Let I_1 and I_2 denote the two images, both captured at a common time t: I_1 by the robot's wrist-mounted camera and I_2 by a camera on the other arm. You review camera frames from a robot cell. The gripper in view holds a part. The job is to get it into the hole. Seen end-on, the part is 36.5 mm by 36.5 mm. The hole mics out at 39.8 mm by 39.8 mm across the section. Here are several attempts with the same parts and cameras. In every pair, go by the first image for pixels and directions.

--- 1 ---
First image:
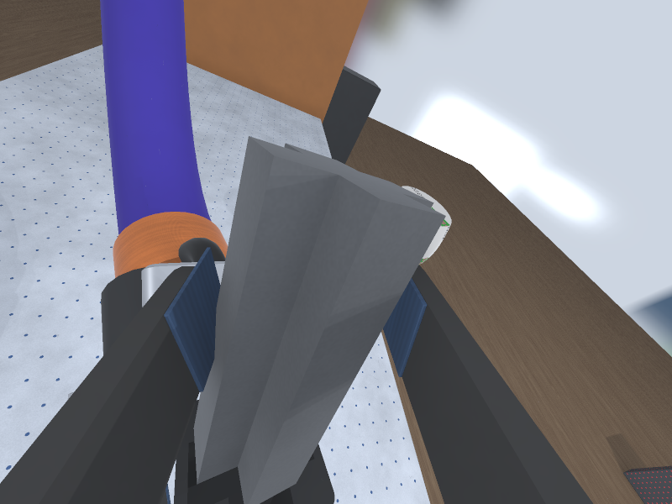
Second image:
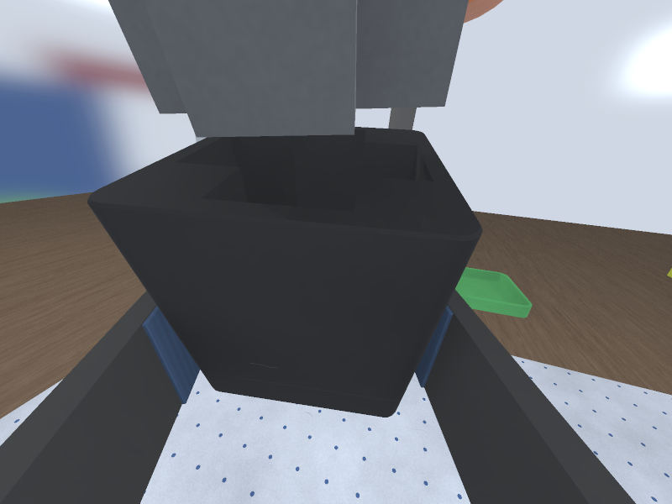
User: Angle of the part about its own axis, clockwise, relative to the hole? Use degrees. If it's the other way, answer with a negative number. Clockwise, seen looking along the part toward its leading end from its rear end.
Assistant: -3.3
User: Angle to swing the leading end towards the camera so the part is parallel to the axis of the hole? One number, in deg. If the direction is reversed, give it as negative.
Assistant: -3.9
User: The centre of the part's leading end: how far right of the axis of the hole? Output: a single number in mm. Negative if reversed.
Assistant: -1
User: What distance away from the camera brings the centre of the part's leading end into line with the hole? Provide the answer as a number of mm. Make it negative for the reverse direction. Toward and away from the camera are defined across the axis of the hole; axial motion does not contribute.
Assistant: -2
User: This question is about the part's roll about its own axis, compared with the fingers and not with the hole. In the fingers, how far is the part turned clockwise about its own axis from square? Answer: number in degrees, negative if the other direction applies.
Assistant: -23.8
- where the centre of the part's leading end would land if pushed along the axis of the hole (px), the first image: (252, 443)

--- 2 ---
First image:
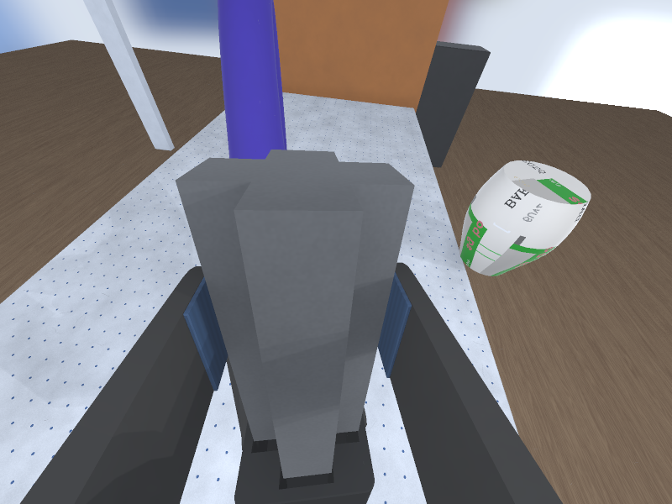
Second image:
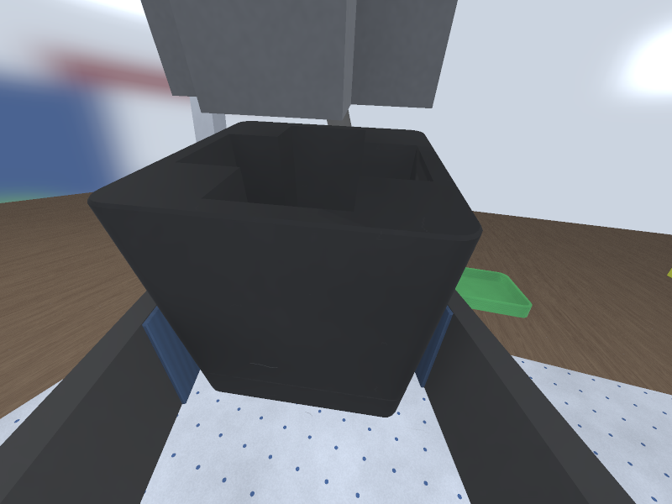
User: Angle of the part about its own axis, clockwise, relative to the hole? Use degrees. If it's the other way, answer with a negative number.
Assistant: 0.0
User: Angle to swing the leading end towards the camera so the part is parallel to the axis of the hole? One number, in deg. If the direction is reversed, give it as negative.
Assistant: 0.0
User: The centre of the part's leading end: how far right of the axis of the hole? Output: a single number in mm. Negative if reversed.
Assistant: 0
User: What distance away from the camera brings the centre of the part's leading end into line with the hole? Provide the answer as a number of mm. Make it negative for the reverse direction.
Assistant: +1
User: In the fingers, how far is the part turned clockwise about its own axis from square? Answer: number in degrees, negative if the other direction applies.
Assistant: 0.0
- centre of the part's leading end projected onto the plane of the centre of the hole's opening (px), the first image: (307, 423)

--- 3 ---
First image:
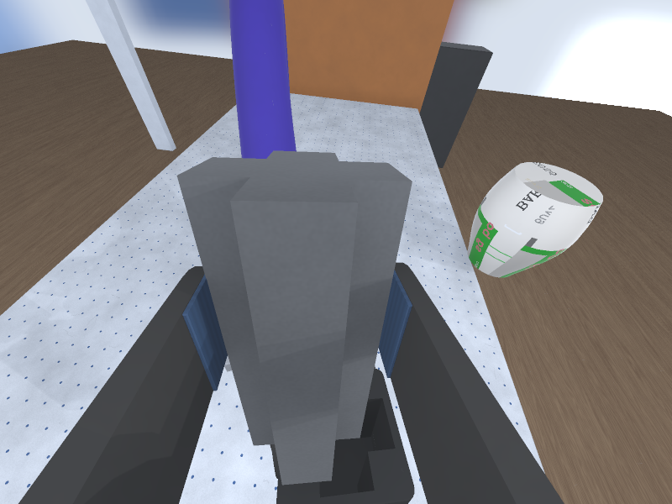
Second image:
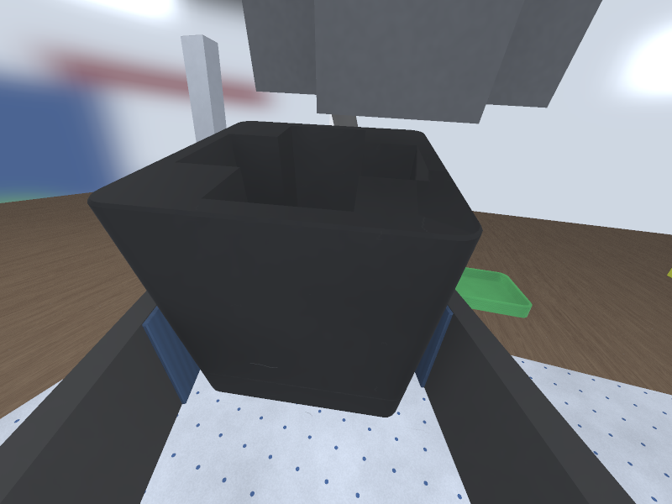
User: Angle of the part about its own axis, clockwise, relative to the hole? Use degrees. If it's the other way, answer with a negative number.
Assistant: +1.5
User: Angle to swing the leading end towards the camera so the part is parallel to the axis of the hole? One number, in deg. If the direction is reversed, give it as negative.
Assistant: -1.8
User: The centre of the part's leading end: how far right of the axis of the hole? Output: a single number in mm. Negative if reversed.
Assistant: -13
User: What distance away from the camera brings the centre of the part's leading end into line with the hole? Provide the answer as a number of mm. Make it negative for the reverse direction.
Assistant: +2
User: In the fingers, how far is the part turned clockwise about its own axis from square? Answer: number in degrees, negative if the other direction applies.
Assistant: +1.5
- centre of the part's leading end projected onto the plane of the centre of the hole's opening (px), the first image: (308, 429)
